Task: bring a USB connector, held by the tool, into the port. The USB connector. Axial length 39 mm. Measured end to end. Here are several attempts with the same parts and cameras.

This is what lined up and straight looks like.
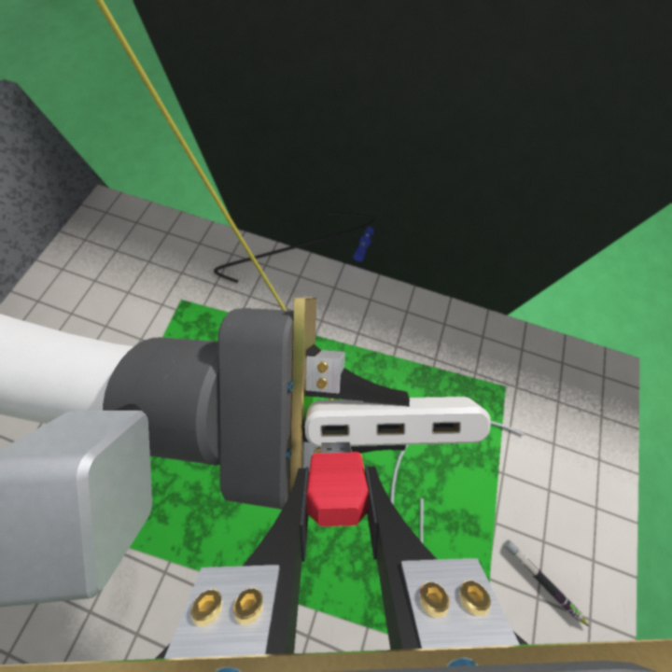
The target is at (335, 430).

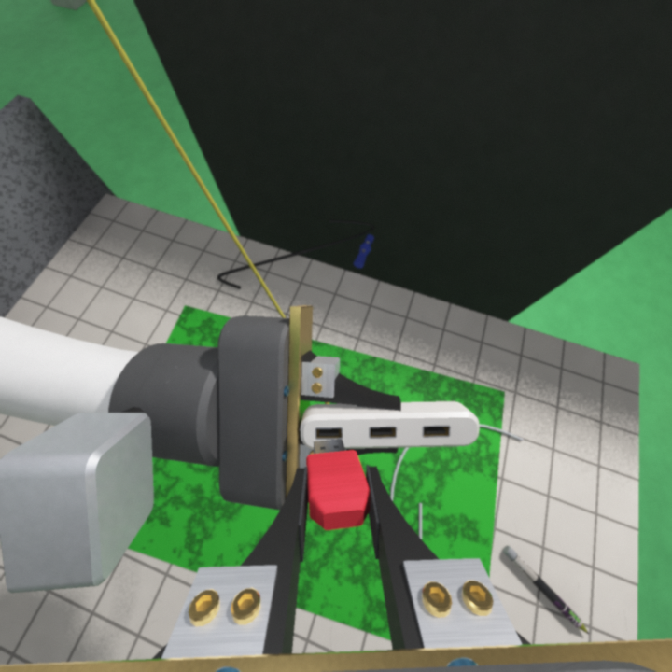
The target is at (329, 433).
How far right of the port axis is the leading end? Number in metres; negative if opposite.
-0.0003
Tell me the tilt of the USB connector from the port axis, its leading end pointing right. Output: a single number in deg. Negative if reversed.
-8
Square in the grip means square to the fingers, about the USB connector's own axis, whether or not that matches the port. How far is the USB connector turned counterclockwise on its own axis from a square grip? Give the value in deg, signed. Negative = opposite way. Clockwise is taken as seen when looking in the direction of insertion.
0
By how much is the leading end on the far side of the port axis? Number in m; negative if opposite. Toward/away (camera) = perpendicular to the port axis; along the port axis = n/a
-0.0049
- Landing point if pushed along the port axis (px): (328, 423)

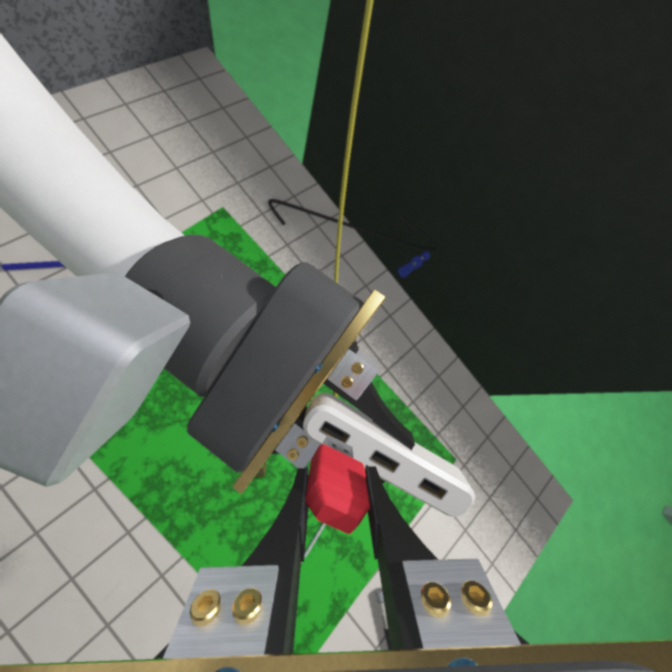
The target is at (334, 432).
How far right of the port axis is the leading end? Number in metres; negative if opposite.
0.0013
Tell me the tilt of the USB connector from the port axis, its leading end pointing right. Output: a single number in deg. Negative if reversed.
0
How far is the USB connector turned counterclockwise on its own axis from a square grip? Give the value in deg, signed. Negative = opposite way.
-29
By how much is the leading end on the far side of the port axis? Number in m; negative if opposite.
0.0014
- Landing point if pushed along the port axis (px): (337, 436)

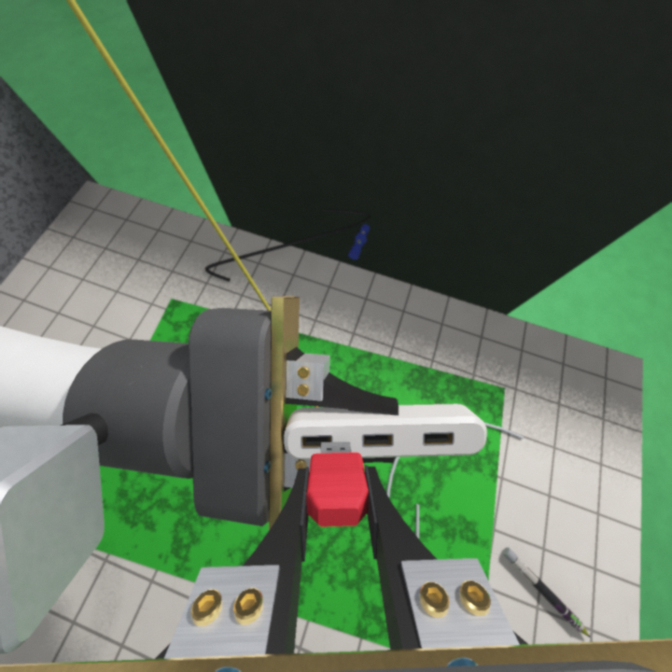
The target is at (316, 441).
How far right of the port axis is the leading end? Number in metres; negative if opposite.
0.0080
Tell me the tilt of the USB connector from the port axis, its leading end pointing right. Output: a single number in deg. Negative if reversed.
0
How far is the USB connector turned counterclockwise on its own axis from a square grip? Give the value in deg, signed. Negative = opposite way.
0
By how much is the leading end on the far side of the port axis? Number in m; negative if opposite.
0.0003
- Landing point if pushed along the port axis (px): (335, 442)

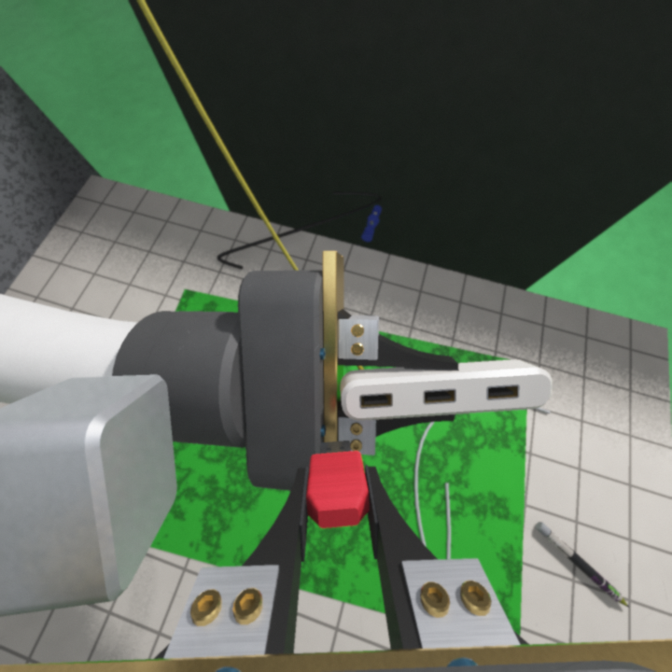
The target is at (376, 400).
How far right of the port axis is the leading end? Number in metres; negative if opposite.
-0.0199
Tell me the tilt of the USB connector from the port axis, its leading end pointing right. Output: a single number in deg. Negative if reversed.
0
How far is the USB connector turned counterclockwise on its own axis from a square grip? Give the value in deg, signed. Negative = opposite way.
3
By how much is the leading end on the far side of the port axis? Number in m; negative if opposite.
0.0157
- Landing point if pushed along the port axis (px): (335, 445)

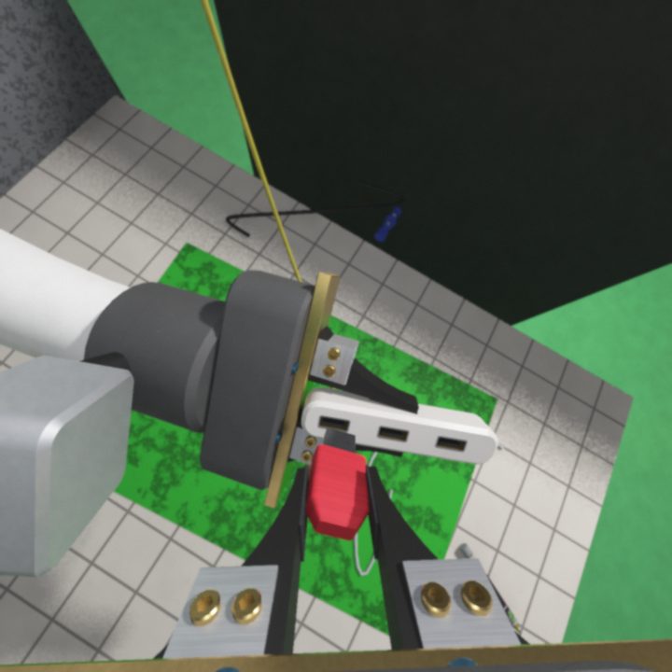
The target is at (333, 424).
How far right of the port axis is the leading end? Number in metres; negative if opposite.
0.0024
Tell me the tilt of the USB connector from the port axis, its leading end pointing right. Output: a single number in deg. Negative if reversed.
2
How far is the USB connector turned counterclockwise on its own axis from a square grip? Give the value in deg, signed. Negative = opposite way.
-19
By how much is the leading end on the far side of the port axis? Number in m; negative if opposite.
0.0011
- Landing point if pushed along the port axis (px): (339, 426)
